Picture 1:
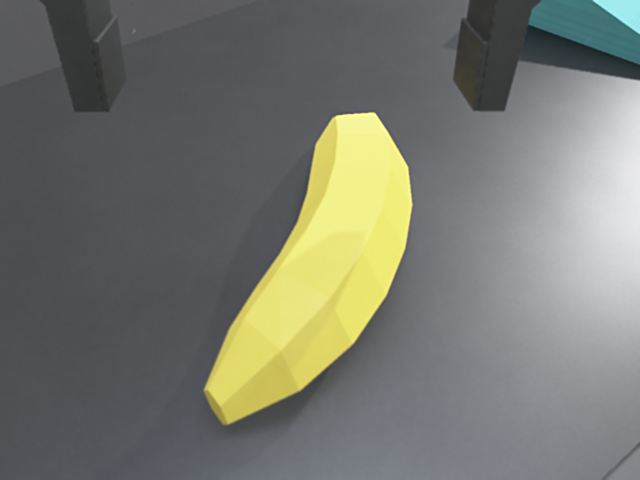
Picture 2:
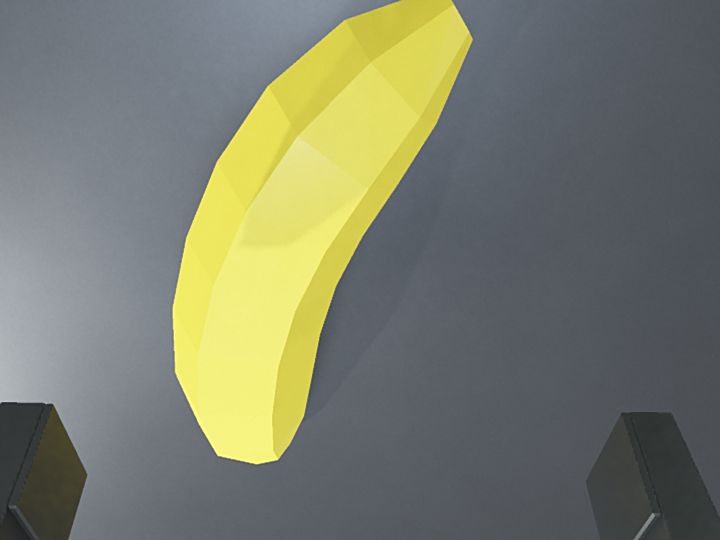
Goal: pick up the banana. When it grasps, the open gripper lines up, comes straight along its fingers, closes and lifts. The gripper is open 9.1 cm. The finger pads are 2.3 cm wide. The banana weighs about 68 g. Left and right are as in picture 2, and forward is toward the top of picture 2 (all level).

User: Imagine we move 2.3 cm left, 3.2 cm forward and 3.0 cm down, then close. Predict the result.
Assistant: It slips out of the fingers as they lift.
